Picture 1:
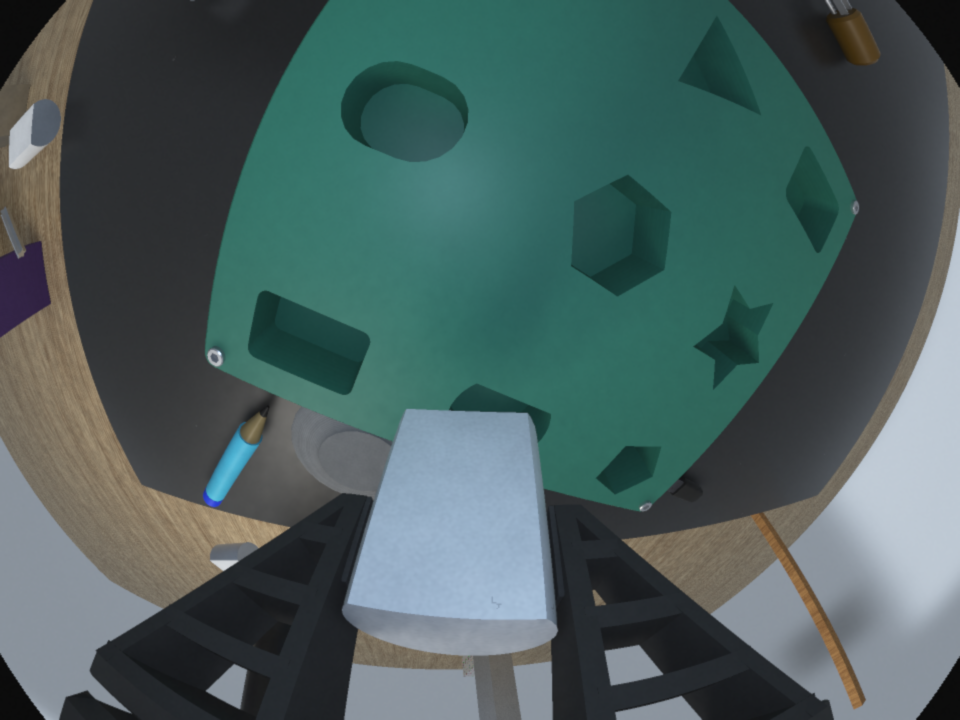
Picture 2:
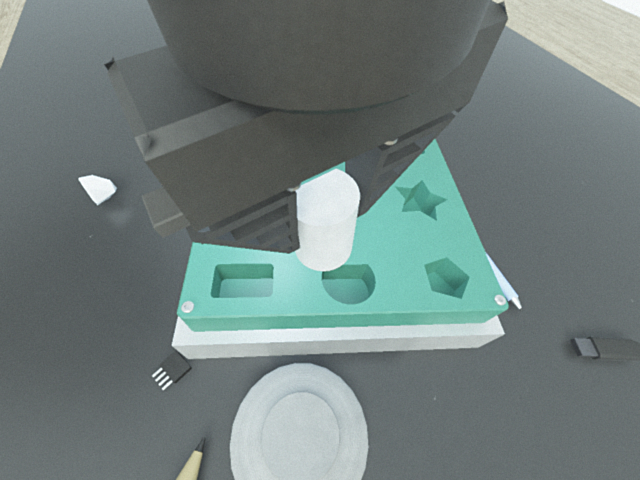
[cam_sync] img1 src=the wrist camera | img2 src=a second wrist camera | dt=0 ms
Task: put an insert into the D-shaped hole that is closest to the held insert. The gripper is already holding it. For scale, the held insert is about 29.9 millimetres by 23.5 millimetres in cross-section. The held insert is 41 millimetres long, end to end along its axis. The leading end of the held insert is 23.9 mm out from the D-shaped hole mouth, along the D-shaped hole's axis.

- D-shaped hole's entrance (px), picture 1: [499, 423]
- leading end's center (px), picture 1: [466, 442]
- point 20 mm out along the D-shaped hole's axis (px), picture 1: [509, 472]
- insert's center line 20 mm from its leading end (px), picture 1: [459, 519]
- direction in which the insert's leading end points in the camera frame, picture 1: [0.04, -0.52, 0.85]
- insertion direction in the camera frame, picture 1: [-0.09, -0.51, 0.86]
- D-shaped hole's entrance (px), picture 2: [348, 278]
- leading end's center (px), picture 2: [323, 244]
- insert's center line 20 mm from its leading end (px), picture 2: [322, 223]
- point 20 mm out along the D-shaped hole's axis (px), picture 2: [354, 261]
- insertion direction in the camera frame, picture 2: [-0.08, 0.57, 0.82]
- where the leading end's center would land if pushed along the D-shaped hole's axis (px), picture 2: [319, 267]
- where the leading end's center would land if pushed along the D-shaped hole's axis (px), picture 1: [461, 383]
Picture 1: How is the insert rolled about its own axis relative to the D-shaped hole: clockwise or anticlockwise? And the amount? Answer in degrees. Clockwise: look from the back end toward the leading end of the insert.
28° anticlockwise
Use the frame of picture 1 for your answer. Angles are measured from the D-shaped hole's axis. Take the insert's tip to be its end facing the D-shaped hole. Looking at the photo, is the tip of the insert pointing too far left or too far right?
It's pointing too far right.
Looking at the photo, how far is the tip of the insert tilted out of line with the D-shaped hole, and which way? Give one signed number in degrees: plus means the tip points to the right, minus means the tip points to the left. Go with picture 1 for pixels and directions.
7°
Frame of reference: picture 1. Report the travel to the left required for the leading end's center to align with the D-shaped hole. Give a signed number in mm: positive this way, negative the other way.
-8.8
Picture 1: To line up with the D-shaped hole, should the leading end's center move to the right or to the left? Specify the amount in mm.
8.8 mm right
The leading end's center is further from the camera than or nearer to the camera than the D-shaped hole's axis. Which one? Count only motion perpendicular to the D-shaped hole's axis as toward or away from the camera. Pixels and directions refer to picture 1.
nearer
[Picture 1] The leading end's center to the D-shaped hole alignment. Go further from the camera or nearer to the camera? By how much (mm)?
16.0 mm further
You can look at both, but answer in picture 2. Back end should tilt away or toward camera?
away
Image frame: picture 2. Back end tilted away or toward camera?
toward
